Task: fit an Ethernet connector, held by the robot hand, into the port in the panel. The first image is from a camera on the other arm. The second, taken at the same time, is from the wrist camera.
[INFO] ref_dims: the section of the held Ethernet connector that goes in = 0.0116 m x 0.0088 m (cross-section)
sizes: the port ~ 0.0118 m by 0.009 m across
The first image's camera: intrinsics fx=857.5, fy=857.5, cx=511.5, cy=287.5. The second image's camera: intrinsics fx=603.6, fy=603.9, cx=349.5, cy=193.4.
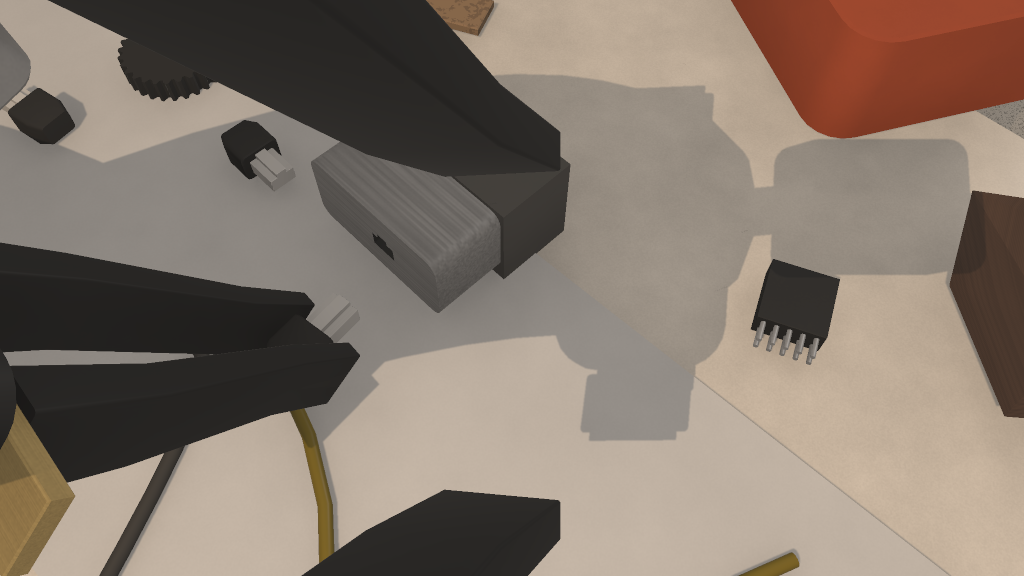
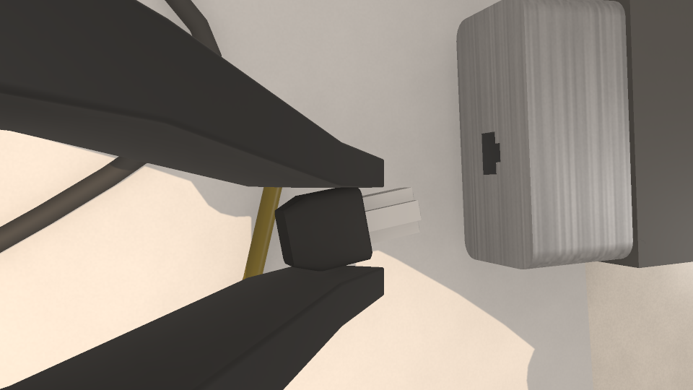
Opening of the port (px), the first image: [383, 246]
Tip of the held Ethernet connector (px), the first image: [347, 305]
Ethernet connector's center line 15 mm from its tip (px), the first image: [317, 334]
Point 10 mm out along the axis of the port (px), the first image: [362, 262]
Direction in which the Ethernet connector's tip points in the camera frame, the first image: [0.61, -0.67, 0.42]
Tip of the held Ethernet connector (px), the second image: [410, 209]
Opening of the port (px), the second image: [488, 153]
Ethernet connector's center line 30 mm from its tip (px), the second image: [300, 234]
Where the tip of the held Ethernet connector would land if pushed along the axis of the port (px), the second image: [502, 203]
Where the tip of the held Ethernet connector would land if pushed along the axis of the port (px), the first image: [405, 260]
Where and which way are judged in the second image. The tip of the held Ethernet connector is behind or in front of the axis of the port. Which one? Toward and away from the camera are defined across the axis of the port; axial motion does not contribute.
In front
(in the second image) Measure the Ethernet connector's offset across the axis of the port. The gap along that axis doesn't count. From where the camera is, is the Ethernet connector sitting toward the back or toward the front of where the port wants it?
front
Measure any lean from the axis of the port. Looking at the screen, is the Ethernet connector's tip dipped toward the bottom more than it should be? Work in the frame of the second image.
No
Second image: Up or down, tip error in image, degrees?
Up 8°
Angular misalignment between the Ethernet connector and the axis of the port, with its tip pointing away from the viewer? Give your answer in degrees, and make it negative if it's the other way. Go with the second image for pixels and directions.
1
